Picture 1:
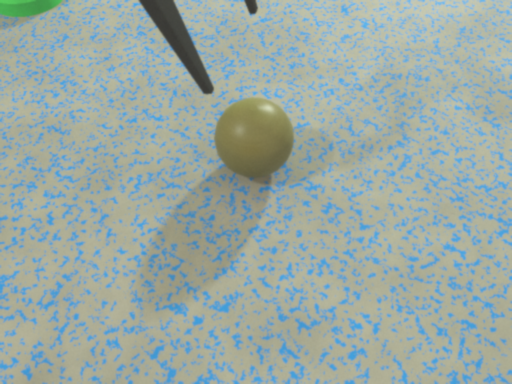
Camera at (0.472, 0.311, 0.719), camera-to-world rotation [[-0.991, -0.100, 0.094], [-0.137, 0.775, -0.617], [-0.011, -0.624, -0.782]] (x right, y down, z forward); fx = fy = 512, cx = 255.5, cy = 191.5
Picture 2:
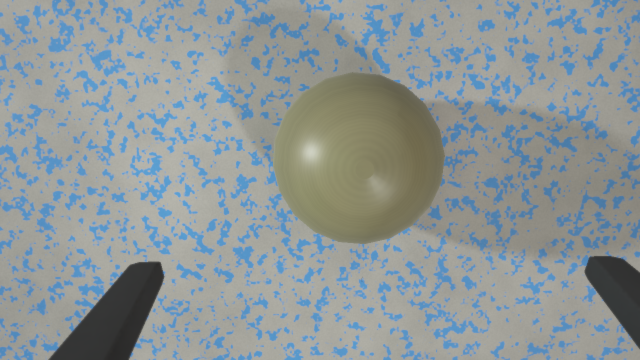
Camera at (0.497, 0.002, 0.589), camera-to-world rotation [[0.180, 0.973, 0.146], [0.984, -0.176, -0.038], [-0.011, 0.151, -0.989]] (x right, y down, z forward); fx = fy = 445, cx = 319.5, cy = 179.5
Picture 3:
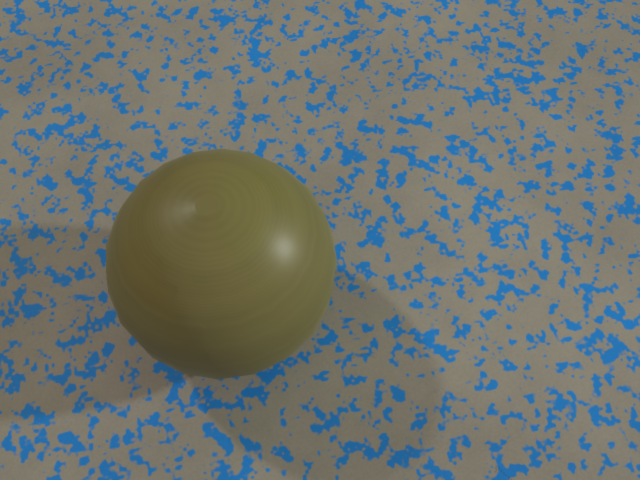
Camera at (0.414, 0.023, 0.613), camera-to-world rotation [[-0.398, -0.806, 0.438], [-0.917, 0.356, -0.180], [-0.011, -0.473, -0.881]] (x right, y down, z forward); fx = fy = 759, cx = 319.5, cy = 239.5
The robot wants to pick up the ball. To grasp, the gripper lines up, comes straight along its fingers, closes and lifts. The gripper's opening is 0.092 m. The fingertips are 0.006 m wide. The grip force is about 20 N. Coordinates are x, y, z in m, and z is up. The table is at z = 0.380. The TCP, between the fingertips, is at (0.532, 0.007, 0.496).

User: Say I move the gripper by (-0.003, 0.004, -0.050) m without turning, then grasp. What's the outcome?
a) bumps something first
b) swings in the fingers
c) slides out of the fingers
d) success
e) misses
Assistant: e

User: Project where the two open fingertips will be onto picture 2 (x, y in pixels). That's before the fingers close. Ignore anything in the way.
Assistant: (227, 205) and (510, 201)

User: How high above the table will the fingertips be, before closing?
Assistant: 0.067 m

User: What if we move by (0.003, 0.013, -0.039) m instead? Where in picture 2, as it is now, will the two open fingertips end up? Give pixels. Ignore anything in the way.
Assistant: (252, 226) and (555, 222)

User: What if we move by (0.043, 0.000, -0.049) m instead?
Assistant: (243, 337) and (514, 334)

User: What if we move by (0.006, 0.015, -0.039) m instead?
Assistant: (259, 235) and (562, 232)

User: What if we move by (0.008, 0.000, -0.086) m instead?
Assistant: (242, 214) and (466, 211)
